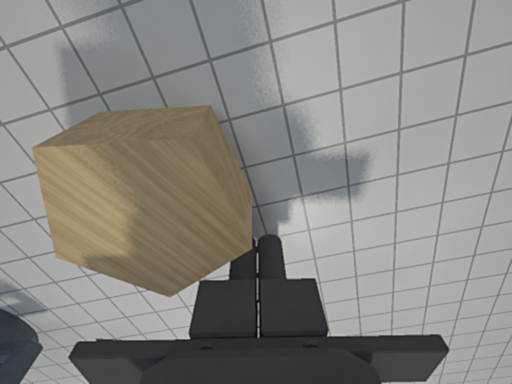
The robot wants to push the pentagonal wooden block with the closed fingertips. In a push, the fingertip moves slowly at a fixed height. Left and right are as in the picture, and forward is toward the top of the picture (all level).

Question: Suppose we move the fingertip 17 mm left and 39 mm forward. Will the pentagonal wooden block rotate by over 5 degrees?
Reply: Yes

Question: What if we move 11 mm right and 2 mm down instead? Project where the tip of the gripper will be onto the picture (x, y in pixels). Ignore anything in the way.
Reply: (275, 244)

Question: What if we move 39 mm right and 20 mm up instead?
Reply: (335, 274)
